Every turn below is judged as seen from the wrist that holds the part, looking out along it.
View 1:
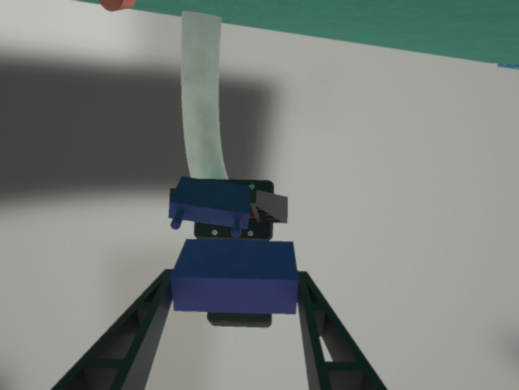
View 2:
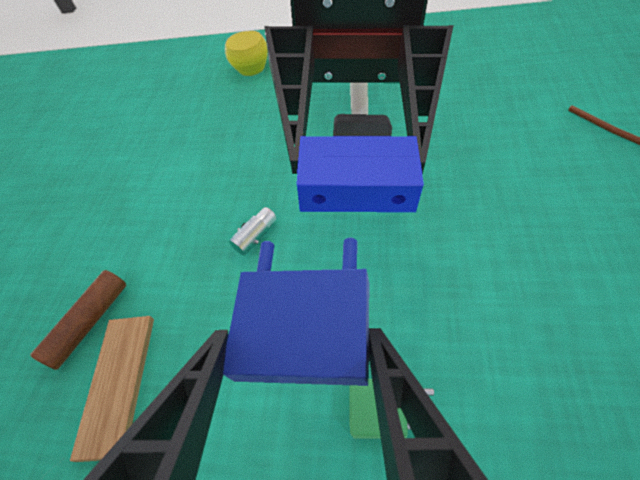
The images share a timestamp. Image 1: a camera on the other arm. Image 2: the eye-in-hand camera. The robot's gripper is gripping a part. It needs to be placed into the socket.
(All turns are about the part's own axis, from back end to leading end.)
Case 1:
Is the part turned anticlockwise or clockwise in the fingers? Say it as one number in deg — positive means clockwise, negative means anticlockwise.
-10
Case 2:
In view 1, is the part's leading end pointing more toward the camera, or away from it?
toward
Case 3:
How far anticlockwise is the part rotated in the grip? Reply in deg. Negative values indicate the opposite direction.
10
